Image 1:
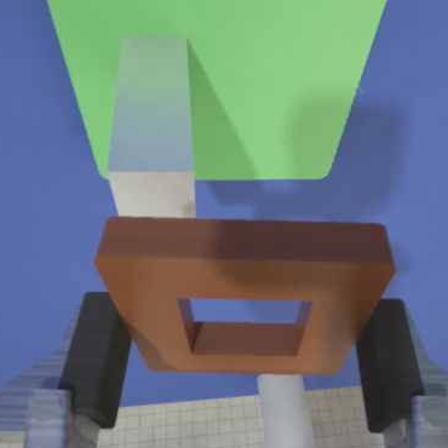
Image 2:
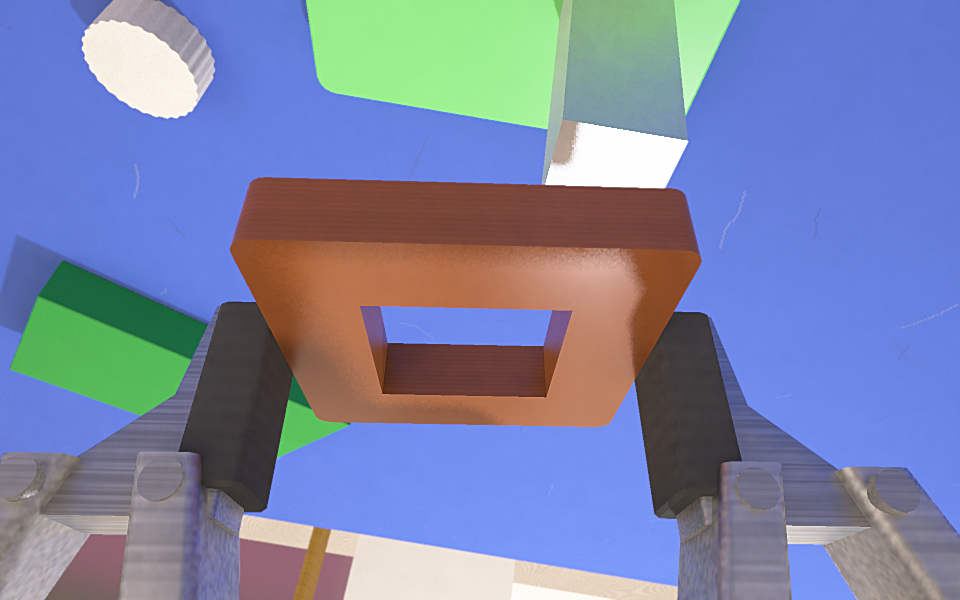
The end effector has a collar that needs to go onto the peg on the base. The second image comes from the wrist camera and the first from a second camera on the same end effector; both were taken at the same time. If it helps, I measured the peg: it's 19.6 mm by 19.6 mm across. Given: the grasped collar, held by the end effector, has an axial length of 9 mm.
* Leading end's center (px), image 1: (245,295)
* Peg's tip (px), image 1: (155,202)
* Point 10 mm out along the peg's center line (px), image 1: (155,233)
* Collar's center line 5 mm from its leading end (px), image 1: (245,315)
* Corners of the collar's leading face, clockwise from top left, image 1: (101,214), (390,222), (333,344), (154,341)
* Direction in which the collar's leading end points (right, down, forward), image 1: [0.01, -0.84, 0.55]
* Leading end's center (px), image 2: (466,302)
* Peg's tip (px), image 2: (607,176)
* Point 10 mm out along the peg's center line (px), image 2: (606,220)
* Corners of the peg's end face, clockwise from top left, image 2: (562,119), (687,140), (646,225), (539,207)
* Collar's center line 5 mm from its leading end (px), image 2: (466,333)
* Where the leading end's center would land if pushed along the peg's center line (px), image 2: (491,161)
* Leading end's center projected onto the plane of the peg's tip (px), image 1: (233,198)
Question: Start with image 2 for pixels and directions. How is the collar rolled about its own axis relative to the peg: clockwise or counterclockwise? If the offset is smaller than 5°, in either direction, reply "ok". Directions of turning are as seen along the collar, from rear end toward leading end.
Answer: ok
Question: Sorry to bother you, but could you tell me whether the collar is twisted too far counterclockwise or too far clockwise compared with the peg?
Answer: Counterclockwise
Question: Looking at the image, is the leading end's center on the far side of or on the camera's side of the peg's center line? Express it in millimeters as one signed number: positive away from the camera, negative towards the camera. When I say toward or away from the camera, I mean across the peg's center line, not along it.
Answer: -1
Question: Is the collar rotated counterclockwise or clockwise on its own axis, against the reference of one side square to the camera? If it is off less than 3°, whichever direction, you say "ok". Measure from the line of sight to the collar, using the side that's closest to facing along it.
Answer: ok
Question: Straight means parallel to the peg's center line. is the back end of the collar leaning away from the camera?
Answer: yes
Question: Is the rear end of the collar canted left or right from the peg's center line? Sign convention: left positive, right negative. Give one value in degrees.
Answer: -7
